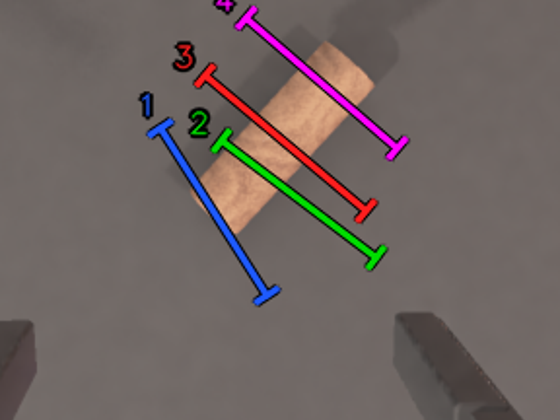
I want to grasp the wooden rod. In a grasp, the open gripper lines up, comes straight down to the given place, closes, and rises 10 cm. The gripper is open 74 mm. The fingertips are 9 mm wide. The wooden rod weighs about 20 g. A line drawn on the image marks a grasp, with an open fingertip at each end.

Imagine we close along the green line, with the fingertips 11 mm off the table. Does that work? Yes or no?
Yes
